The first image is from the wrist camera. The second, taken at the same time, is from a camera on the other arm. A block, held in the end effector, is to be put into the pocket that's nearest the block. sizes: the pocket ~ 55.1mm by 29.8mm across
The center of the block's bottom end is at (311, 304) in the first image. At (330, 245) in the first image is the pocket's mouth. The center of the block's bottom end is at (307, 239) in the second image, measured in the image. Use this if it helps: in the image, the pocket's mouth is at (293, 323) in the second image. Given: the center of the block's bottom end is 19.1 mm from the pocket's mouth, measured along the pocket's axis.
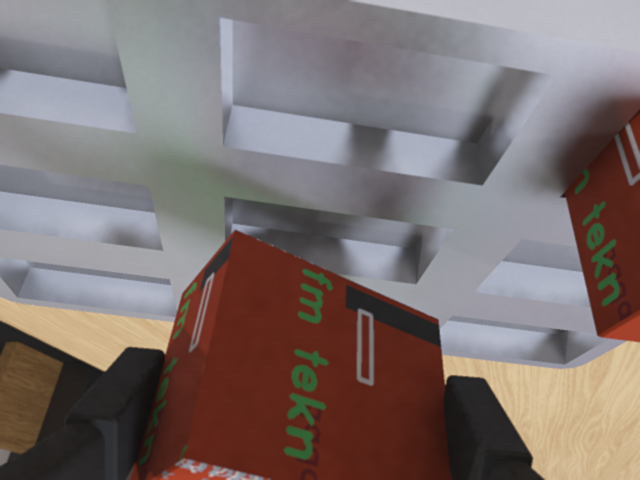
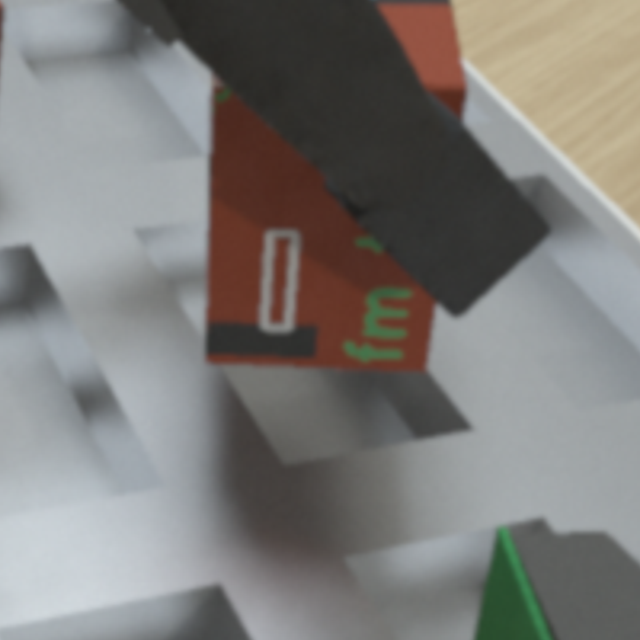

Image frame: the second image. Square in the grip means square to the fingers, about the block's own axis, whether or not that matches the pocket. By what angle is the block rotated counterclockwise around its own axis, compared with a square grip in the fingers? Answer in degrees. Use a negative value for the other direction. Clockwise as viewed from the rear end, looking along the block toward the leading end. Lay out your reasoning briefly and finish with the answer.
Across its leading end, its midline runs from (210, 236) to (406, 241)
Square in the fingers, that would run from (222, 267) to (390, 211)
So it's rolled about 30° clockwise
Answer: -30
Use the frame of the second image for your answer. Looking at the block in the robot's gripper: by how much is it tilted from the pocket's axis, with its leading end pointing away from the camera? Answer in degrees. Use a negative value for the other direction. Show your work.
Leading end at (307, 239)
10 mm back along its center line: (312, 182)
If it were straight, that would be at (321, 180)
The difference has a component of 3.3 px towards the camera
At about 3.94 px/mm, that's 3.3 / 3.94 = 0.8 mm
Its rear end leans asin(0.8 / 10) = 5° that way, so its leading end points away from the camera
Answer: 5
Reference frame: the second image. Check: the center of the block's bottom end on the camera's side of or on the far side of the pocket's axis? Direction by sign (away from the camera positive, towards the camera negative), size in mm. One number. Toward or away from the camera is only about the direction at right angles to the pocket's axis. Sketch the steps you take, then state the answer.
The second image: leading end at (307, 239), pocket at (293, 323)
The first image: leading end at (311, 304), pocket at (330, 245)
Let g be the gap along the axis, d the offset away from the second image's camera, and s the offset to the right in the second image
s ≈ -0.6 mm
In the second image it looks 12.0 mm out along the axis: 0.8 g + 0.61 d = 12.0
In the first image it looks -3.5 mm across the axis (right is positive): 0.75 d - 0.66 s = -3.5
Solving: g = 19.0 mm, d = -5.2 mm
Answer: -5.2
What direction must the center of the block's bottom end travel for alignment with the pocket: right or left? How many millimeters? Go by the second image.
right, 0.6 mm
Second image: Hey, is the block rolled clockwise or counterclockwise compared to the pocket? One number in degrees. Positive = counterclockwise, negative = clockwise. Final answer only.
-24
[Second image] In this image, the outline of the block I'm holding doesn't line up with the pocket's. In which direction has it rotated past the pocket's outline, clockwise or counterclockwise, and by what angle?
Clockwise, 24°.
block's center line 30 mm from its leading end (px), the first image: (300, 433)
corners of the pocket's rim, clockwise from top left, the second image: (132, 229), (300, 206), (475, 430), (284, 465)
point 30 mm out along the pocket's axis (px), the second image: (331, 156)
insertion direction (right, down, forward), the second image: [-0.08, 0.81, 0.58]
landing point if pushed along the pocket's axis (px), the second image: (284, 343)
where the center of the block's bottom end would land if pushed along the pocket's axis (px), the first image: (317, 236)
